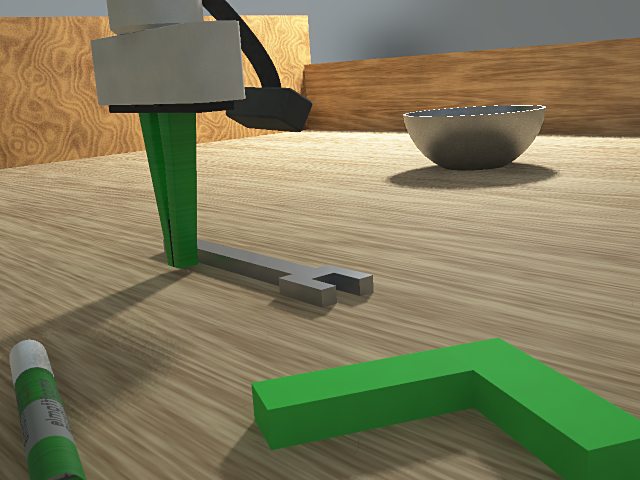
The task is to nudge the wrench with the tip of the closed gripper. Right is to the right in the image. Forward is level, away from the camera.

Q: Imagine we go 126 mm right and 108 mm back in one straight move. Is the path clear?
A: No
